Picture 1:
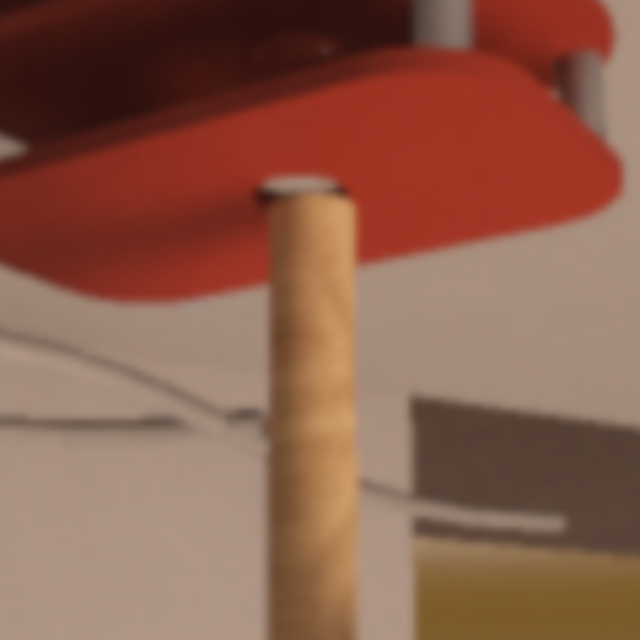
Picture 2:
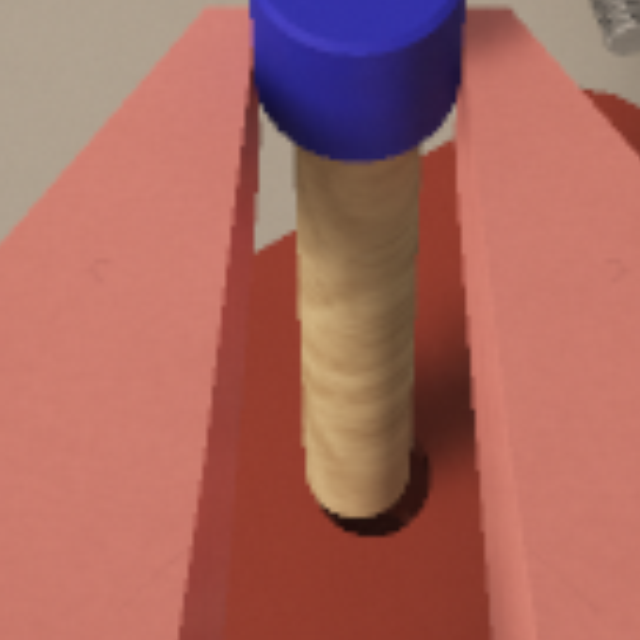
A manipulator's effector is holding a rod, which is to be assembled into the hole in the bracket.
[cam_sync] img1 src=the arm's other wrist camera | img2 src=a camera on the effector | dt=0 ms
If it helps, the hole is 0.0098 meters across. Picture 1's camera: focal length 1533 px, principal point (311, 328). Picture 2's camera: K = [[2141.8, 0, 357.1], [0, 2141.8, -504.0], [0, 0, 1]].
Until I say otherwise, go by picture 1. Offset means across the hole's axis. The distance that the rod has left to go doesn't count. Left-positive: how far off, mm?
-1.2 mm
